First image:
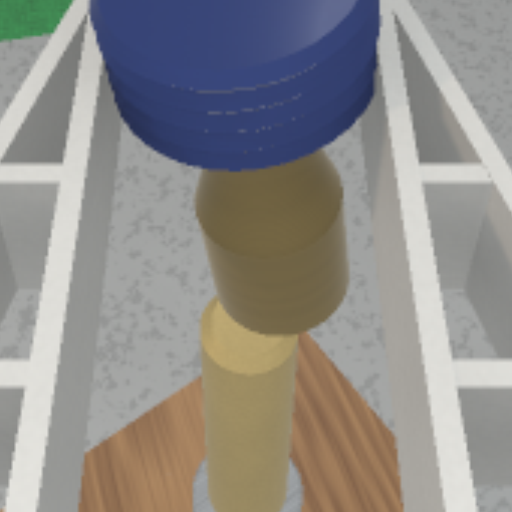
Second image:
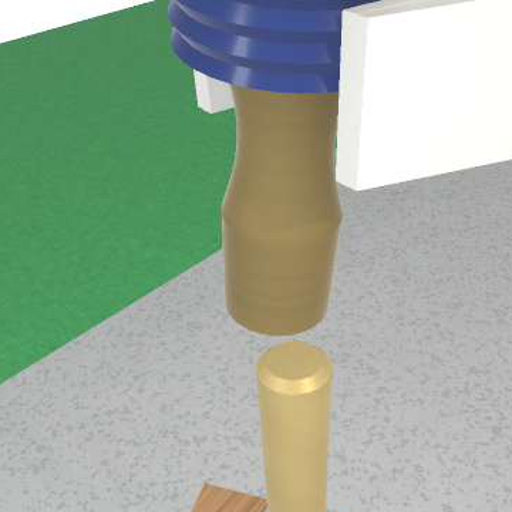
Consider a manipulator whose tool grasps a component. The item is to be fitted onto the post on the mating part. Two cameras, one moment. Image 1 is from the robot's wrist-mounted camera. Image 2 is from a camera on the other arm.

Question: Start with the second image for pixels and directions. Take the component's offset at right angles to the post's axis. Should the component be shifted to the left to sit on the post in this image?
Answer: No
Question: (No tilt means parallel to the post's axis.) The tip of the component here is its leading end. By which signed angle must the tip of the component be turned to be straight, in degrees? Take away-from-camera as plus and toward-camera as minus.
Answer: -5°
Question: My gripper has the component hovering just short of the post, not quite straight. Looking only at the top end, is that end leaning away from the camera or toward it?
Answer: Toward the camera.
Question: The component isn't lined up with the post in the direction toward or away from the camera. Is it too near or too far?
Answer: Too far
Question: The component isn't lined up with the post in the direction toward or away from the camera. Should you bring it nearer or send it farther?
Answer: Nearer
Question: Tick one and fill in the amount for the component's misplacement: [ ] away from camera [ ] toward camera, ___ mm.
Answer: Away from camera, 3.6 mm
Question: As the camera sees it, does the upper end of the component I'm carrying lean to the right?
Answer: Yes
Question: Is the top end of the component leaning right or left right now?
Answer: Right
